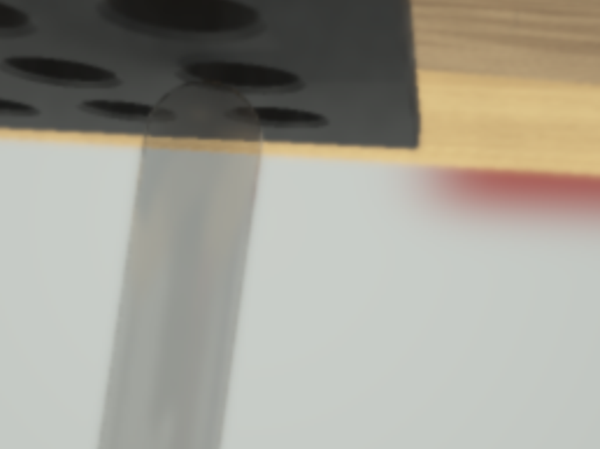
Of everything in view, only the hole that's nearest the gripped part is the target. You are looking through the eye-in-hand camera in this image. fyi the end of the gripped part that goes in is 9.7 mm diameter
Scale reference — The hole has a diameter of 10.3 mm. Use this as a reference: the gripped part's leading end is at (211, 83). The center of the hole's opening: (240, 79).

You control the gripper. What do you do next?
Tilt the gripped part's tail end 3° to the right, pivoting on its tip. Shift the gripped part 2 mm to the right and 3 mm further from the camera. Then guide it straight in.
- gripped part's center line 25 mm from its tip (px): (167, 389)
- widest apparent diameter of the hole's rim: 119 px
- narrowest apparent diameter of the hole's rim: 27 px
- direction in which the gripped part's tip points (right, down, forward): [0.14, -0.99, 0.06]
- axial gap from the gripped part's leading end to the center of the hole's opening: 1 mm
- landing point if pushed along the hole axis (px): (213, 67)
